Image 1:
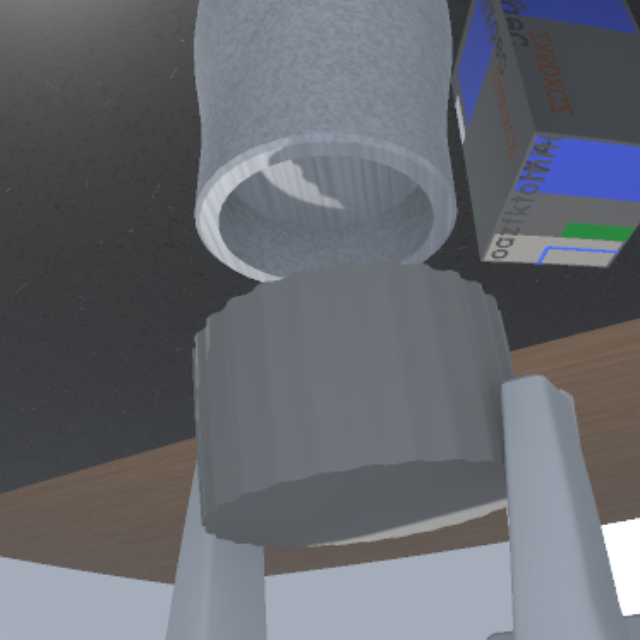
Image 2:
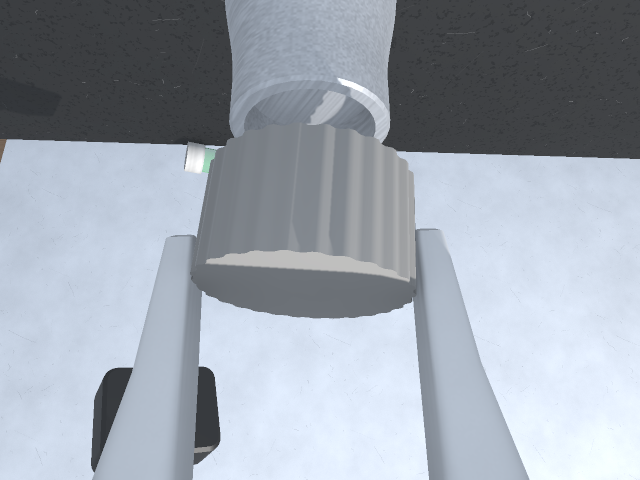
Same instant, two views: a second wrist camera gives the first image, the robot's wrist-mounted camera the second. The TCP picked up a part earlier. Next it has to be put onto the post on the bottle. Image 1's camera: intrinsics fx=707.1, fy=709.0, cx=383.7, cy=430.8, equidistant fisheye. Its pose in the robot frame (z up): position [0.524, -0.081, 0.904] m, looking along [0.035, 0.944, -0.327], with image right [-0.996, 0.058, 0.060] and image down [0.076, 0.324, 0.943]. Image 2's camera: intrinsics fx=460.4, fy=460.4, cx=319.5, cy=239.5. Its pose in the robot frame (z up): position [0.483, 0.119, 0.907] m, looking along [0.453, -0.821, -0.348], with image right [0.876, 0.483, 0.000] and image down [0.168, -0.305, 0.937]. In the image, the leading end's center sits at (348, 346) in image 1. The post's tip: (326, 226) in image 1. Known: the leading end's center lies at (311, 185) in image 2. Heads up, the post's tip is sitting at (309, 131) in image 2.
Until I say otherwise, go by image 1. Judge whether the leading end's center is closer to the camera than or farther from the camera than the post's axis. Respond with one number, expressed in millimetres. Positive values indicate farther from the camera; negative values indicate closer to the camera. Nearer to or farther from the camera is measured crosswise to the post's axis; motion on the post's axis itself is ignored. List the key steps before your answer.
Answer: Image 1: leading end at (348, 346), post at (326, 226)
Image 2: leading end at (311, 185), post at (309, 131)
Let g be the gap along the axis, d the offset away from image 1's camera, and s the offset to the right in image 1
s ≈ 3.0 mm
In image 1 it looks 20.0 mm out along the axis: 0.81 g + 0.59 d - 0.01 s = 20.0
In image 2 it looks 13.5 mm out along the axis: 0.83 g - 0.46 d - 0.3 s = 13.5
Solving: g = 20.5 mm, d = 5.8 mm
Final answer: 5.8
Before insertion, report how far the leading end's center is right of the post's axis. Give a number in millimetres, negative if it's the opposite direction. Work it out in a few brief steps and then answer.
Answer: Leading end at (348, 346), post at (326, 226)
Gap along the axis ≈ 20.6 mm
Pushed straight on, it lands at (343, 244)
Its miss has a component of 17.1 px right
Scale that way ≈ 5.66 px/mm
Offset = 17.1 / 5.66 = 3.0 mm
Final answer: 3.0
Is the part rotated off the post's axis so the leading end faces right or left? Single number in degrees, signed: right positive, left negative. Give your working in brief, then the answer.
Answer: Leading end at (348, 346)
20 mm back along its center line: (363, 460)
If it were straight, that would be at (353, 461)
The difference has a component of 10.1 px right
At about 6.36 px/mm, that's 10.1 / 6.36 = 1.6 mm
Its tail end leans asin(1.6 / 20) = 5° that way, so its leading end points left
Final answer: -5
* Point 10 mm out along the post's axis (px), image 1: (327, 274)
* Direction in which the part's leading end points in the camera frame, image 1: [-0.14, -0.94, 0.32]
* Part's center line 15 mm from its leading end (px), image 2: (307, 239)
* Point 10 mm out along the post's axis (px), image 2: (309, 162)
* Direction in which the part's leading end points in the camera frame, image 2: [0.06, -0.92, 0.39]
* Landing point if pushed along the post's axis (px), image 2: (312, 118)
